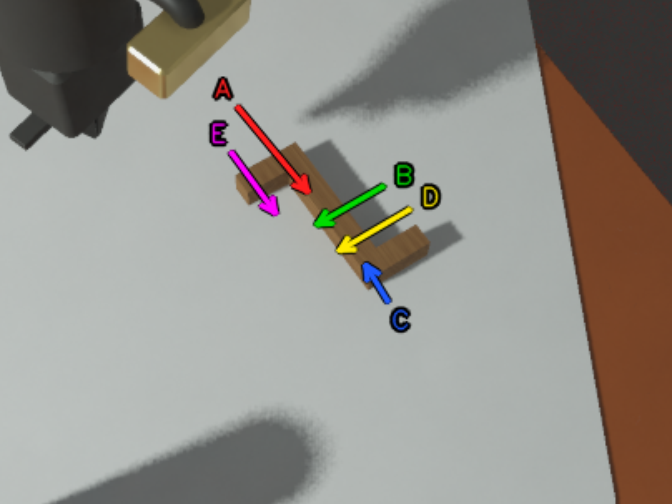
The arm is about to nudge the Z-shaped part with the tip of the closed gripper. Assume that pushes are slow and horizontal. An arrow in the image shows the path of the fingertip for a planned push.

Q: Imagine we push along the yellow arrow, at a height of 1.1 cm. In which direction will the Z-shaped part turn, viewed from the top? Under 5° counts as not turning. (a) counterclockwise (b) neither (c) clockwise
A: c
